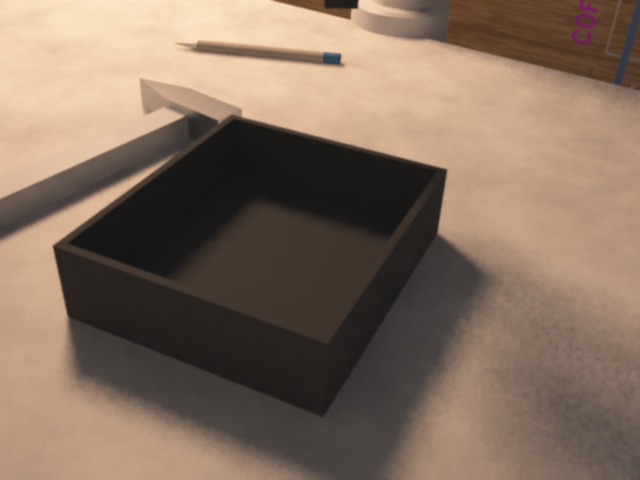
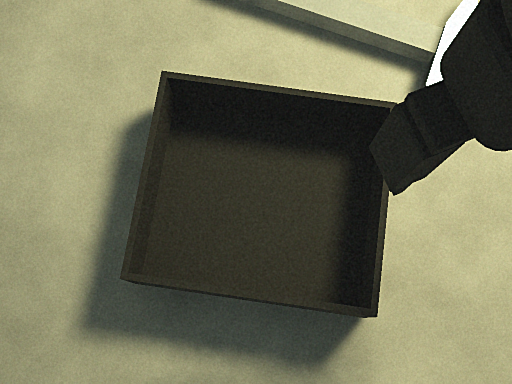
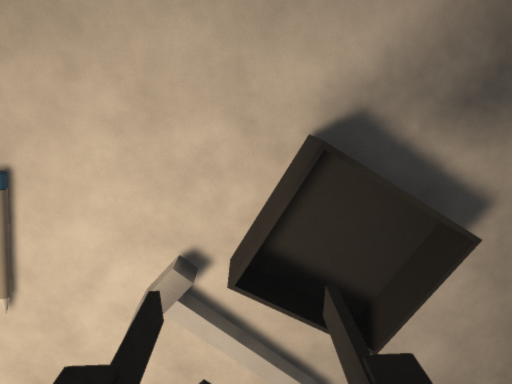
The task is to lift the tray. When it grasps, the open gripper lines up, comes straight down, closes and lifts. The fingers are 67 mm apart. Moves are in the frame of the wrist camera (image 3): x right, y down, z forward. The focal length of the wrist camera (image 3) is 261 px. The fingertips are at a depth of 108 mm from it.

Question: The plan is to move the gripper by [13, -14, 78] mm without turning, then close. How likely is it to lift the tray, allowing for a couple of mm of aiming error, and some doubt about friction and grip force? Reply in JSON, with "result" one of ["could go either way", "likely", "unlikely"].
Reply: {"result": "could go either way"}

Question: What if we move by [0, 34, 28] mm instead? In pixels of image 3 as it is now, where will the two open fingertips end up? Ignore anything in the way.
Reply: [181, 348] and [310, 343]

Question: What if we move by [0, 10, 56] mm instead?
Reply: [194, 281] and [300, 278]

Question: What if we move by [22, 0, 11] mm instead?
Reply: [219, 295] and [365, 290]

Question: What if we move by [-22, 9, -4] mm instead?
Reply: [102, 332] and [271, 326]

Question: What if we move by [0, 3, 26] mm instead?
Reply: [180, 289] and [311, 286]

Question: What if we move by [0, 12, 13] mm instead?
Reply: [172, 320] and [316, 315]

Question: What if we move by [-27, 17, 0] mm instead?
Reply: [96, 345] and [259, 340]
